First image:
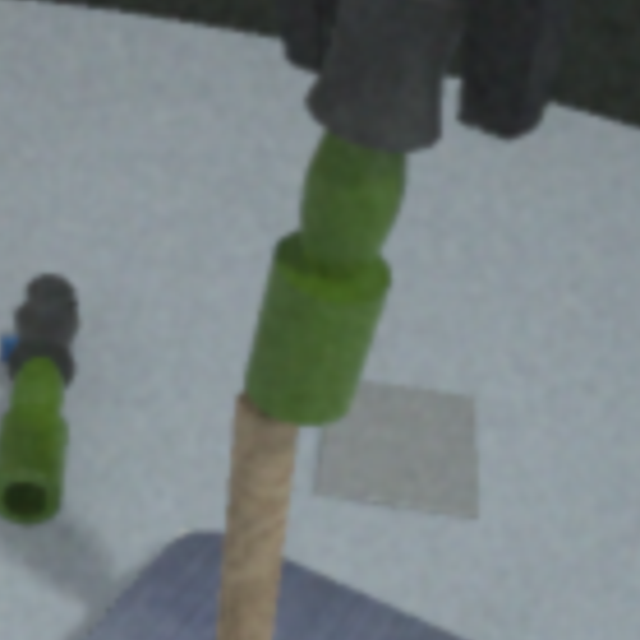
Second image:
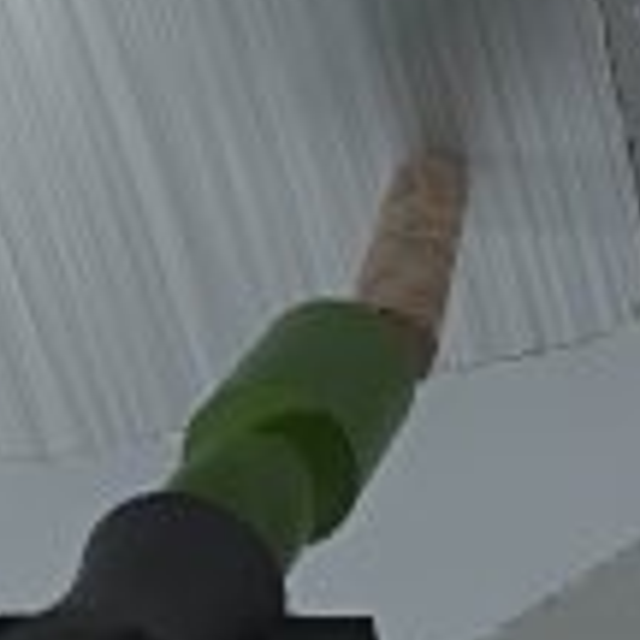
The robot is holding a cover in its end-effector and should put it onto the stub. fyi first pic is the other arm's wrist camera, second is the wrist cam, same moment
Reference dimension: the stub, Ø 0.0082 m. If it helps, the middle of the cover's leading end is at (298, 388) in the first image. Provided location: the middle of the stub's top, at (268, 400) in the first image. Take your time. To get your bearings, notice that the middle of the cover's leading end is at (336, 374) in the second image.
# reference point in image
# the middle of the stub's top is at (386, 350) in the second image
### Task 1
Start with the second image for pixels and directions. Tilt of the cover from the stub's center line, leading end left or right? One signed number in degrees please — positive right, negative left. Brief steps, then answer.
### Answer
Leading end at (336, 374)
30 mm back along its center line: (221, 535)
If it were straight, that would be at (284, 538)
The difference has a component of 61.2 px left
At about 14.84 px/mm, that's 61.2 / 14.84 = 4.1 mm
Its tail end leans asin(4.1 / 30) = 8° that way, so its leading end points right
Answer: 8
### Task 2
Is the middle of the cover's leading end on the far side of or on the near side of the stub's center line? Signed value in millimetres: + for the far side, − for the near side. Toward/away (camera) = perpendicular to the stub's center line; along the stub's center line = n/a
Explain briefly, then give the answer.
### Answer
The second image: leading end at (336, 374), stub at (386, 350)
The first image: leading end at (298, 388), stub at (268, 400)
Let g be the gap along the axis, d the offset away from the second image's camera, and s the offset to the right in the second image
s ≈ -3.3 mm
In the second image it looks 3.0 mm out along the axis: 0.37 g + 0.93 d + 0.02 s = 3.0
In the first image it looks 1.8 mm out along the axis: 0.79 g + 0.35 d + 0.5 s = 1.8
Solving: g = 3.5 mm, d = 1.9 mm
Answer: 1.9
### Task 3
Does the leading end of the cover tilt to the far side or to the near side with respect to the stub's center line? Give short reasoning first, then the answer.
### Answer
Leading end at (336, 374)
30 mm back along its center line: (221, 535)
If it were straight, that would be at (284, 538)
The difference has a component of 16.8 px to the far side
At about 13.21 px/mm, that's 16.8 / 13.21 = 1.3 mm
Its tail end leans asin(1.3 / 30) = 2° that way, so its leading end points to the near side
Answer: near side
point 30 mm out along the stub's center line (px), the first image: (288, 182)
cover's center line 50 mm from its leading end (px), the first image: (401, 11)
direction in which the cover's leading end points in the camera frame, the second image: [0.22, -0.36, 0.91]
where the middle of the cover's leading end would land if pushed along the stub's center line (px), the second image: (341, 358)
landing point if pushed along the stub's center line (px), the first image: (296, 411)
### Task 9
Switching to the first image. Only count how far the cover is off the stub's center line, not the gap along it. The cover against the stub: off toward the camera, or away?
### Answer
toward the camera
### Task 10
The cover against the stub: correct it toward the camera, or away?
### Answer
away
